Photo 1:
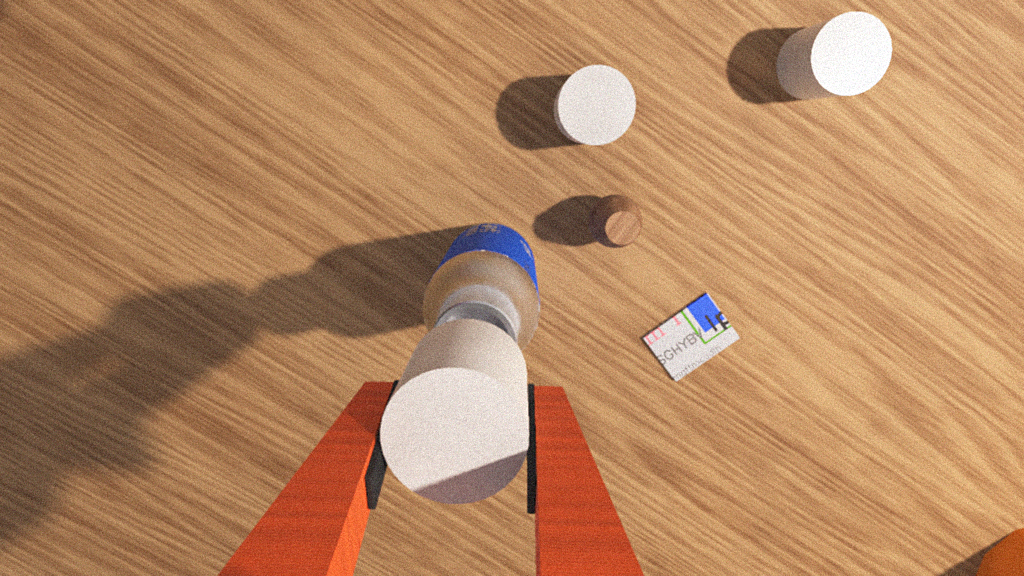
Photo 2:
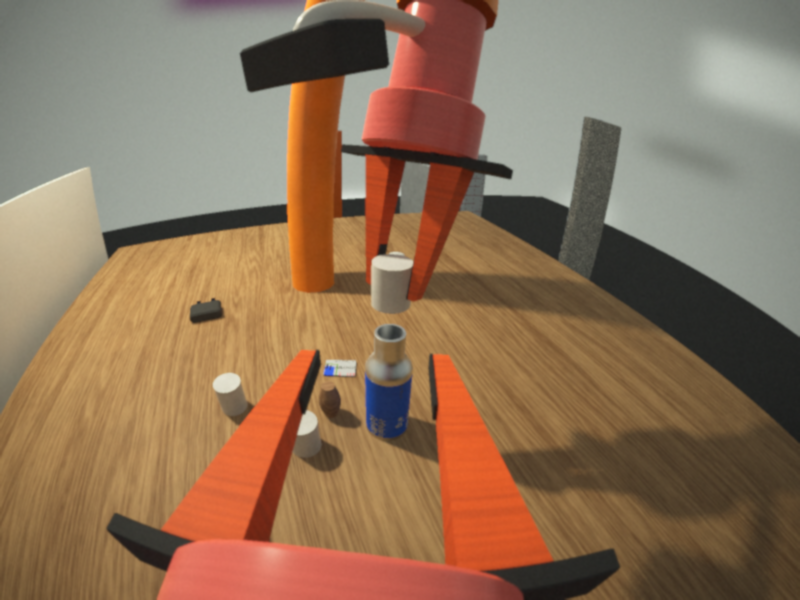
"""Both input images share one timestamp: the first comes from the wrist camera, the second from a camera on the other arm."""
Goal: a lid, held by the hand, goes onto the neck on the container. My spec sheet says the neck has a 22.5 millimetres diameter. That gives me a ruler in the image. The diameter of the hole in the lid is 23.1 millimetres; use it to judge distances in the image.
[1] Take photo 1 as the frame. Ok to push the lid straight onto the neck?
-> Yes. It's lined up and straight, so guide it straight on.
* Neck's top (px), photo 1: (474, 343)
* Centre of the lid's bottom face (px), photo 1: (467, 375)
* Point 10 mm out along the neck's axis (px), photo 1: (471, 356)
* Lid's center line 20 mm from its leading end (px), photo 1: (459, 413)
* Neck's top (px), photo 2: (390, 332)
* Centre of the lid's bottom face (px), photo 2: (391, 303)
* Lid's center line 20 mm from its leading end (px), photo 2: (392, 276)
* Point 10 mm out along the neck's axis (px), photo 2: (390, 320)
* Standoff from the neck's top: 23 mm
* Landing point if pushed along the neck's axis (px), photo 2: (389, 332)
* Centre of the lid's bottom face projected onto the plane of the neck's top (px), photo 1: (474, 342)
